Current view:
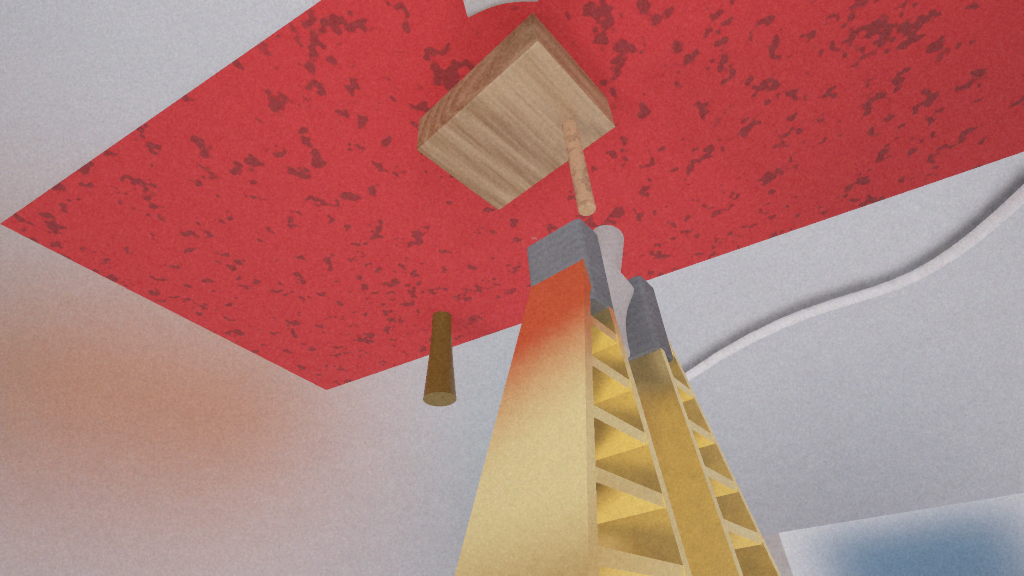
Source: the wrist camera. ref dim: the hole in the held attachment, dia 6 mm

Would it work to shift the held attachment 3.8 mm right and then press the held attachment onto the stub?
Not yet. That move goes the wrong way. Tilt the held attachment's back end 12 degrees right and 15 degrees to the far side, pivoting on its leading end. Shift the held attachment 3.8 mm left. Then slide it straight on.
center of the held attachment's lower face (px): (606, 238)
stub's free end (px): (587, 210)
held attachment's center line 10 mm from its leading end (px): (603, 259)
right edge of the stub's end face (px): (594, 209)
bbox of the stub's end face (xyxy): [580, 205, 594, 215]
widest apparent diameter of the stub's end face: 14 px
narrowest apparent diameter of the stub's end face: 10 px
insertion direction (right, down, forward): [-0.06, -0.80, 0.60]
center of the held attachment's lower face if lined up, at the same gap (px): (593, 241)
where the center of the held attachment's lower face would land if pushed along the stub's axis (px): (599, 207)
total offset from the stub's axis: 3.8 mm
